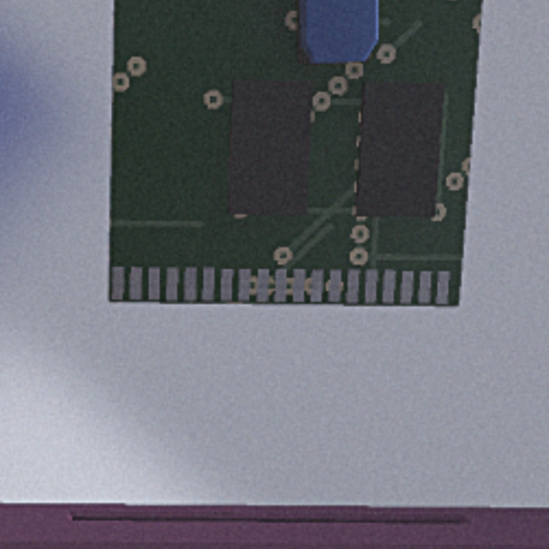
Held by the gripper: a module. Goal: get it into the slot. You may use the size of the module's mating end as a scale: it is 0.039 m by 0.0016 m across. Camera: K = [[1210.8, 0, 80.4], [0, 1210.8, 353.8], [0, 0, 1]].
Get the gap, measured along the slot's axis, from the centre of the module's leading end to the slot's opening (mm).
19.1 mm
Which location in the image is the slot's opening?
[268, 517]
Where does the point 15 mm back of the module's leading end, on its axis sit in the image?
[289, 167]
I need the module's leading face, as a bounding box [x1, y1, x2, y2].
[108, 300, 458, 307]
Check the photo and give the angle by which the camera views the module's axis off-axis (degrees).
81.4°
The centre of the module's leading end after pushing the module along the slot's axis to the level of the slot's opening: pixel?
[274, 469]
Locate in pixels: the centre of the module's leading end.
[282, 304]
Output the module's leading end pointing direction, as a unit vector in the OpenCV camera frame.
[-0.02, 0.98, 0.20]
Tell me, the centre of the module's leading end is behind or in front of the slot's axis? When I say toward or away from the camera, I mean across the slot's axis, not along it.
behind
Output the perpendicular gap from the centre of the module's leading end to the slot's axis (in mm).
17.3 mm
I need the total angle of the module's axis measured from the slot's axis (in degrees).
0.0°
